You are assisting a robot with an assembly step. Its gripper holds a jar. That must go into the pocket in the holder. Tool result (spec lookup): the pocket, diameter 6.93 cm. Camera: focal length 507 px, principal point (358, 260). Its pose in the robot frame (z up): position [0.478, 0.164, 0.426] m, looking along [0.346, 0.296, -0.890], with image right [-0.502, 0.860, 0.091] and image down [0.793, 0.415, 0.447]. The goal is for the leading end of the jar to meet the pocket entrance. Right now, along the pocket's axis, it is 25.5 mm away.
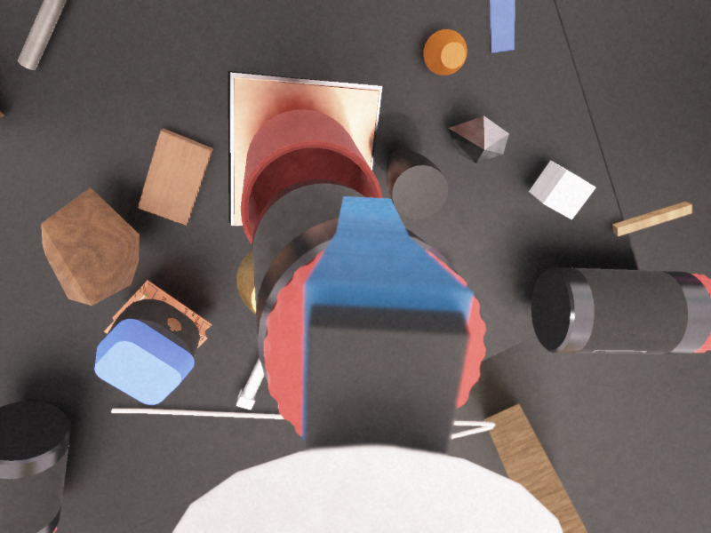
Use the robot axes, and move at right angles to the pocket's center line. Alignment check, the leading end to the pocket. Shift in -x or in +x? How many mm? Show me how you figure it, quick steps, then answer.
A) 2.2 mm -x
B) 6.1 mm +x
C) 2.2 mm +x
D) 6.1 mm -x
Move right ≈ 1.0 mm, along [-0.63, 0.77, -0.07]
Move away from the camera ≈ -7.1 mm, along [0.77, 0.63, -0.02]
x: 1.0 × -0.63 + -7.1 × 0.77 = -6.1 mm
Answer: D

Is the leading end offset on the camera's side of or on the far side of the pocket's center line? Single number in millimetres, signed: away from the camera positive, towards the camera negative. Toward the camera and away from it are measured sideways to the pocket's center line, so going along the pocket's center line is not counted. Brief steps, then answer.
Leading end at (318, 243), pocket at (313, 212)
Gap along the axis ≈ 25.5 mm
Pushed straight in, it lands at (314, 224)
Its miss has a component of 12.2 px away from the camera
Scale that way ≈ 1.7 px/mm
Offset = 12.2 / 1.7 = 7.2 mm
Answer: 7.2

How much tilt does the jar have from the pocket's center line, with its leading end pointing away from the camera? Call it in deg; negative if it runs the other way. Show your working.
Leading end at (318, 243)
10 mm back along its center line: (321, 249)
If it were straight, that would be at (320, 252)
The difference has a component of 3.0 px towards the camera
At about 1.84 px/mm, that's 3.0 / 1.84 = 1.6 mm
Its back end leans asin(1.6 / 10) = 9° that way, so its leading end points away from the camera
Answer: 9

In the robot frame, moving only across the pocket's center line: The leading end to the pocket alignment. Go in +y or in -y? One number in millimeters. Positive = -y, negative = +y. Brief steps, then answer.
Move right ≈ 1.0 mm, along [-0.63, 0.77, -0.07]
Move away from the camera ≈ -7.1 mm, along [0.77, 0.63, -0.02]
y: 1.0 × 0.77 + -7.1 × 0.63 = -3.7 mm
Answer: 3.7

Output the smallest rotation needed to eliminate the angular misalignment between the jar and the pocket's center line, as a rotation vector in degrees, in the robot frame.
[-2, 10, -1]

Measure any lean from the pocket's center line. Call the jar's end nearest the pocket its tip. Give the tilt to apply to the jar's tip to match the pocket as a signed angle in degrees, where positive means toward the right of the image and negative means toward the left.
+5°

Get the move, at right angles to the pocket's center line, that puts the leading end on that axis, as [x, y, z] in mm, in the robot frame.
[-6.2, -3.7, 0.1]

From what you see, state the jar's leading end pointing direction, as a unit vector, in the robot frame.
[0.21, -0.02, -0.98]
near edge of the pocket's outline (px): (299, 150)
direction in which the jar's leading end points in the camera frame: [-0.21, -0.28, 0.94]
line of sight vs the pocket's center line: 22 deg
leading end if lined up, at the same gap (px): (317, 230)
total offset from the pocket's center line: 7.2 mm
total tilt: 11 deg
